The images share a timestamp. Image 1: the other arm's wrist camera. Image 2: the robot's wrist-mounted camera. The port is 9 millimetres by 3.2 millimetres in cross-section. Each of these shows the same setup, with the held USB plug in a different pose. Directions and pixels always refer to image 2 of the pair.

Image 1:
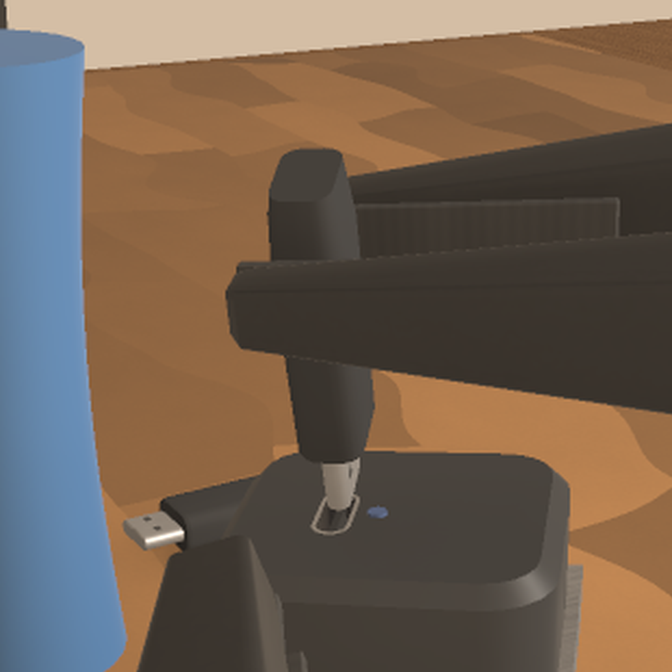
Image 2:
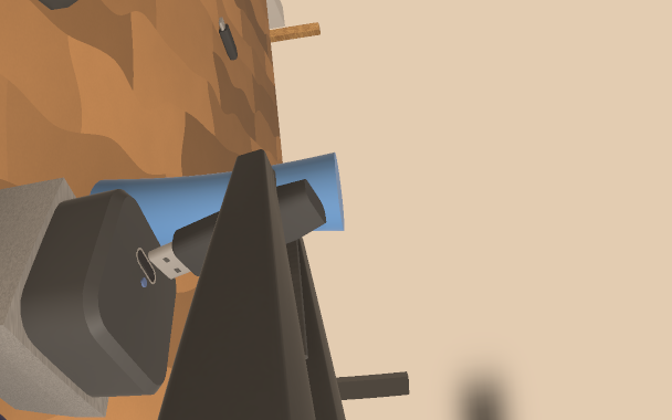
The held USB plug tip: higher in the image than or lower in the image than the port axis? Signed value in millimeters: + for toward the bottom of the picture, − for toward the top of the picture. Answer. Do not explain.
0.3

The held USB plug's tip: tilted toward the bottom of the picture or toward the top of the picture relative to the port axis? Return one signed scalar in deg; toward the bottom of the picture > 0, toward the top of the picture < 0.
11

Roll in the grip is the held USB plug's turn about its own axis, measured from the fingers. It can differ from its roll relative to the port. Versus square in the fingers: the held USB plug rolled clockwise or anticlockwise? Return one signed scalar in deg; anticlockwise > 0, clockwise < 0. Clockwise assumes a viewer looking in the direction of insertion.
0
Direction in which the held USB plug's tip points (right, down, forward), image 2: [-0.87, 0.37, 0.32]

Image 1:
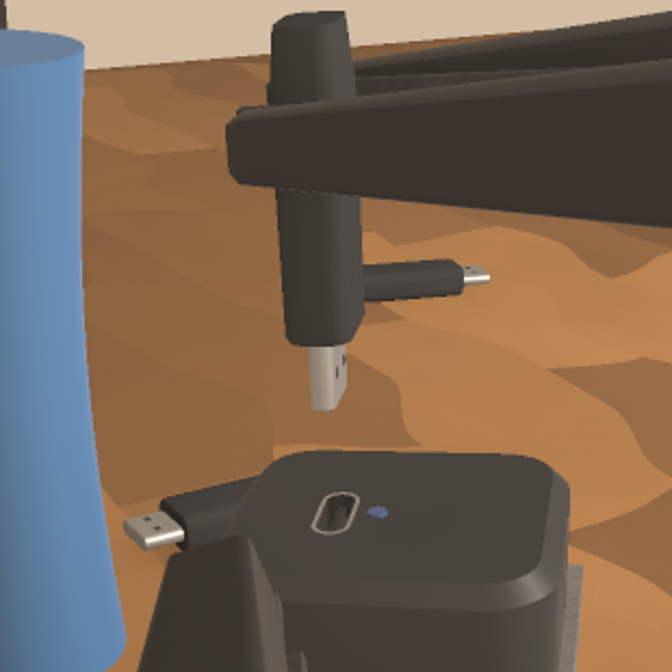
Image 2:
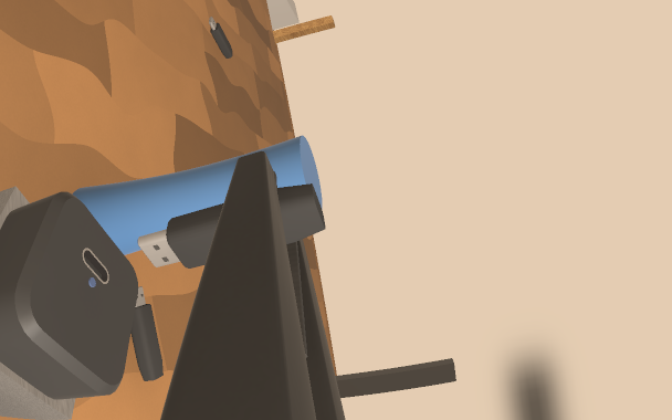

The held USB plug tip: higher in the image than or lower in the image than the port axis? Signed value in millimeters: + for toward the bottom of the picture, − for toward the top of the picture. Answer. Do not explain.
0.0

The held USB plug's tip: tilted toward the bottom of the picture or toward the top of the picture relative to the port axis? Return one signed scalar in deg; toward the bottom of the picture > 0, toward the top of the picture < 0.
0

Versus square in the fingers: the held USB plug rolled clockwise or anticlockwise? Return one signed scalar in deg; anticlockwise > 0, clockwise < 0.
0
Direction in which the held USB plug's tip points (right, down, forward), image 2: [-0.95, 0.26, 0.20]

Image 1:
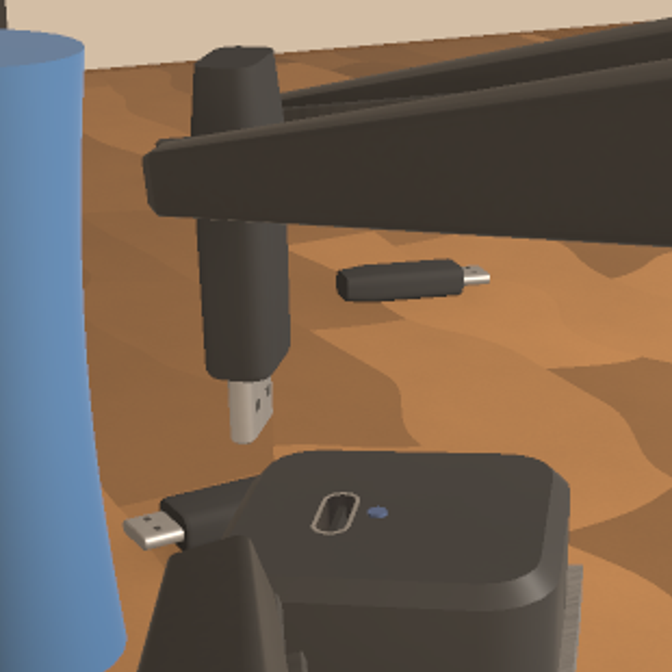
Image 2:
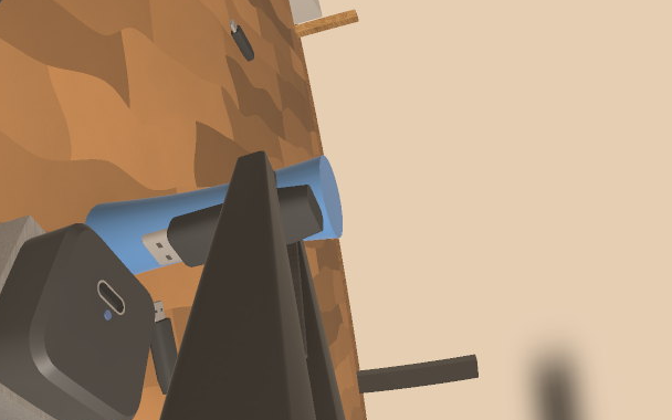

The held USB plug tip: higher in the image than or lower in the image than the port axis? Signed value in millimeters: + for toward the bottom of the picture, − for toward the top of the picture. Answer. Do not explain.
-7.5

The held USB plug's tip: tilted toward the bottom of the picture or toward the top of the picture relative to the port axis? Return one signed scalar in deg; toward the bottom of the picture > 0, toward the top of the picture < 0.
0

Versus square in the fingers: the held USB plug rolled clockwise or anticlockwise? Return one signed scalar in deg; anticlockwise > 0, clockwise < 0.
-3
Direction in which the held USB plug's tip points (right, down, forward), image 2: [-0.92, 0.25, 0.31]

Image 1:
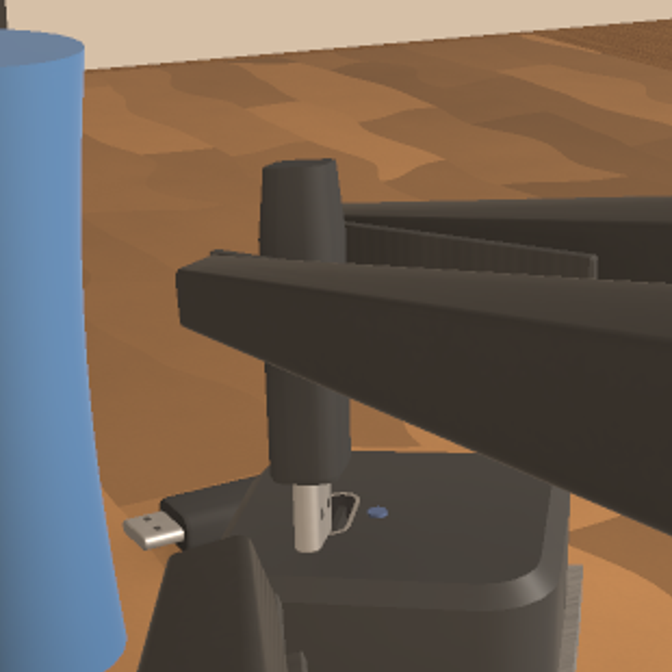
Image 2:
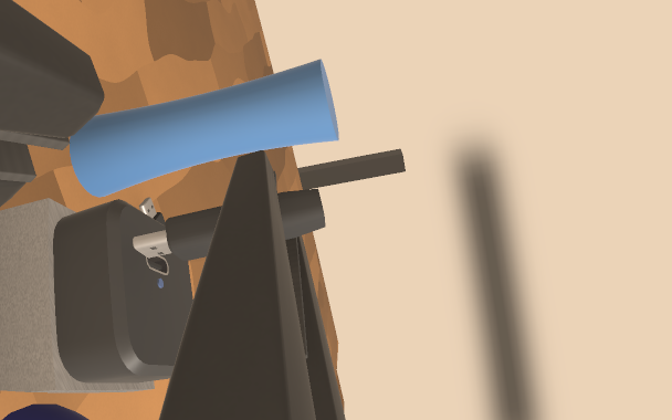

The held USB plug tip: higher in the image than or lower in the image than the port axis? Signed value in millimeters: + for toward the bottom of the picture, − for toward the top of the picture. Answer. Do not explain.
-3.8

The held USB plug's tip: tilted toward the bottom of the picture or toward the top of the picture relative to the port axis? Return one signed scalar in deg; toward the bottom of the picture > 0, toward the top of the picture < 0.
-3

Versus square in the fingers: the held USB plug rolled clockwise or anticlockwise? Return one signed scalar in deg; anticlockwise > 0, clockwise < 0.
27
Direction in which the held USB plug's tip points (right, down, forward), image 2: [-0.97, 0.22, 0.06]

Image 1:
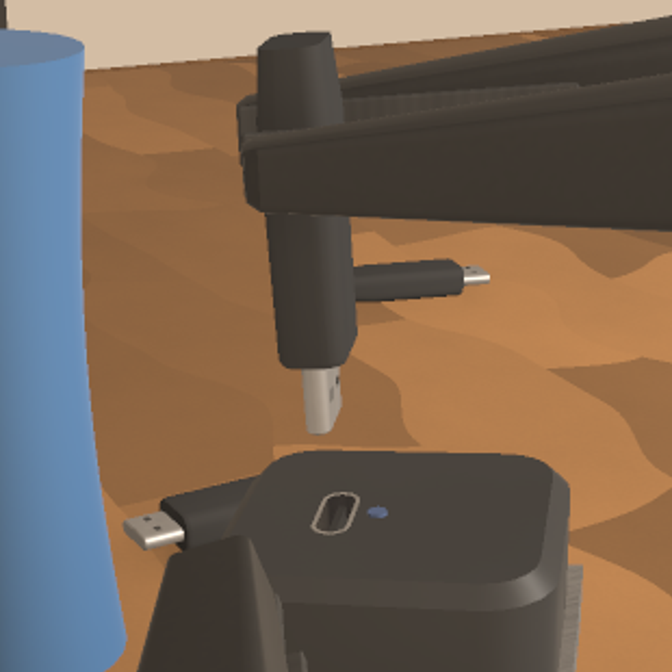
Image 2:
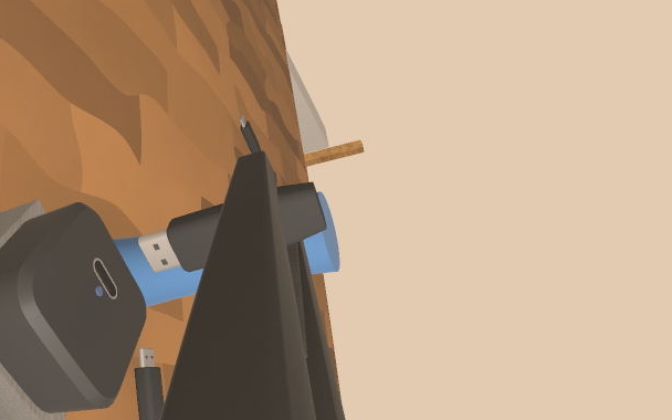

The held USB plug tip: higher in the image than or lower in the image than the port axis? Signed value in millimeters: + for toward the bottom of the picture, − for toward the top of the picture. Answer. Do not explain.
-2.4

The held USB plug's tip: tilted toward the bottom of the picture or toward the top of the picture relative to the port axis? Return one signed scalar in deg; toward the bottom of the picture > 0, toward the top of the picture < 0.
1

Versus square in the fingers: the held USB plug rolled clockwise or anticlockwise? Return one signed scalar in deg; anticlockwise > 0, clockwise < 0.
-14
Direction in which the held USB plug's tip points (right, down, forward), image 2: [-0.95, 0.28, 0.16]

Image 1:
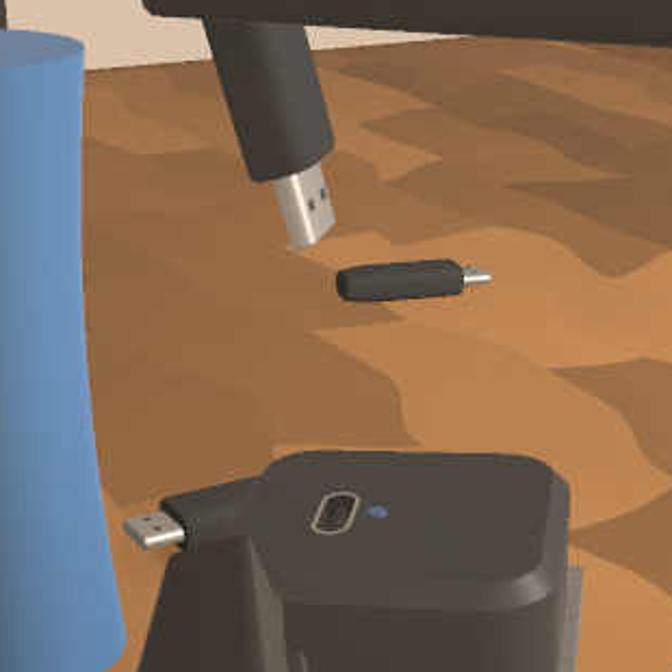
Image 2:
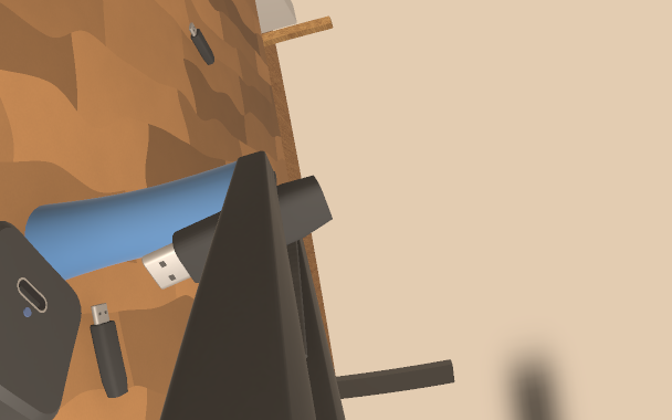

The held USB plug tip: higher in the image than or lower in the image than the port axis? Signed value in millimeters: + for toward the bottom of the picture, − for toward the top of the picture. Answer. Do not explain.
1.4

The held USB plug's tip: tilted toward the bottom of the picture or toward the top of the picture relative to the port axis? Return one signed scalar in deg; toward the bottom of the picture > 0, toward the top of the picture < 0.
9

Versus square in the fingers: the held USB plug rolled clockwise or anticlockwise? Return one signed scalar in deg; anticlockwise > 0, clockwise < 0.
-6
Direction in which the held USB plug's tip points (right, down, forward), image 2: [-0.91, 0.41, 0.03]
